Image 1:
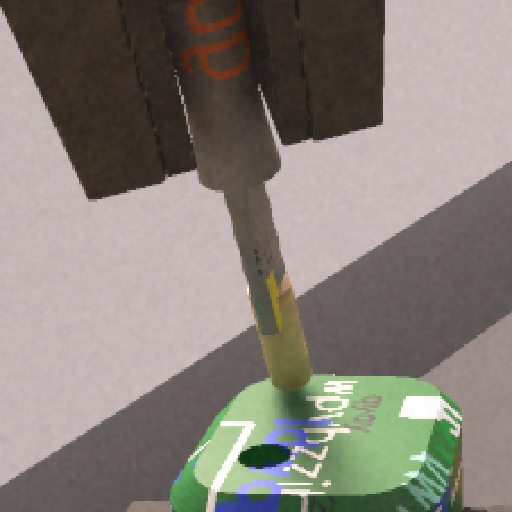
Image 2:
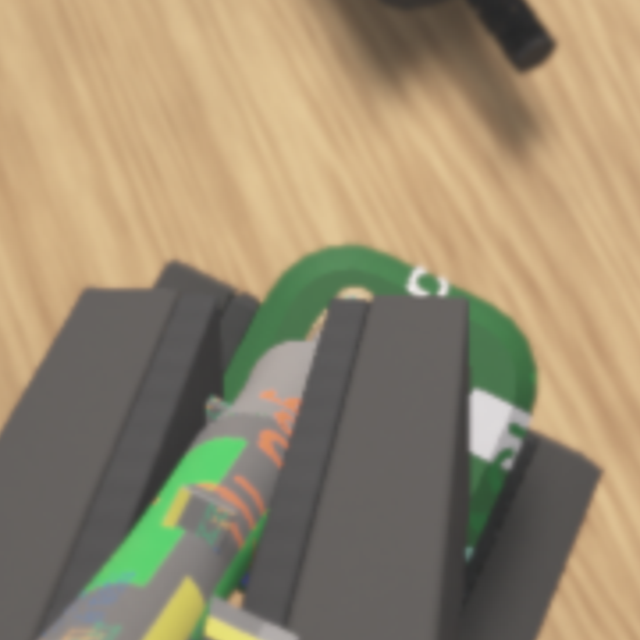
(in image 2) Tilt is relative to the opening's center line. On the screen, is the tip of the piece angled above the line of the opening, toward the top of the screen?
Yes

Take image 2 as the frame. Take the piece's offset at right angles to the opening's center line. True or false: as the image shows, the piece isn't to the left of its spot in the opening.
True

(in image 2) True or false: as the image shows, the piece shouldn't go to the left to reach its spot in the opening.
False

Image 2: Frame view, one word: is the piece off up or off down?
up

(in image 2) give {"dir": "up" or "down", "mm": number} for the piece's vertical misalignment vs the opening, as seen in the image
{"dir": "up", "mm": 11.9}

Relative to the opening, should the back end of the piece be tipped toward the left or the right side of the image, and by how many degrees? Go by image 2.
Toward the right side, 11.0 degrees

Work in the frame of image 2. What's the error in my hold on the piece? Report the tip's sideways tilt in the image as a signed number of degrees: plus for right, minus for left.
11.0°
